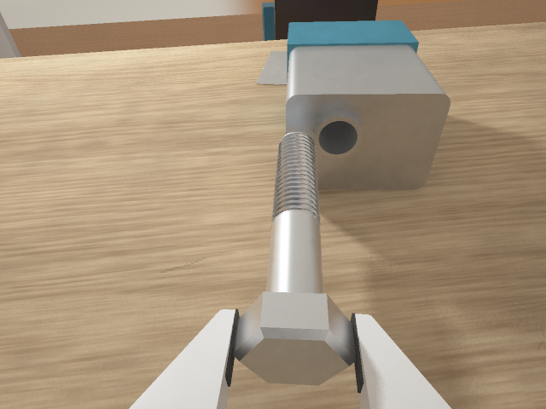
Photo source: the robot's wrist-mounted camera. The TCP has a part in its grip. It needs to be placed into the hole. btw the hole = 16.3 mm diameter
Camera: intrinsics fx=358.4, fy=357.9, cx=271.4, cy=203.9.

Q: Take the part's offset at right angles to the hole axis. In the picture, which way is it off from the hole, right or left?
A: left
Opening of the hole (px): [338, 138]
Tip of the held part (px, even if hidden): [296, 146]
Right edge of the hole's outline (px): [357, 136]
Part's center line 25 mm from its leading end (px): [296, 182]
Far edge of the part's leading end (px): [298, 161]
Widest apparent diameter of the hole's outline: 39 px
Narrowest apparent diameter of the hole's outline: 33 px
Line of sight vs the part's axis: 32°
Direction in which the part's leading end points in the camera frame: [0.06, -0.65, 0.76]
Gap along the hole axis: 4.1 mm
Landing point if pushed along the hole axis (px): [297, 141]
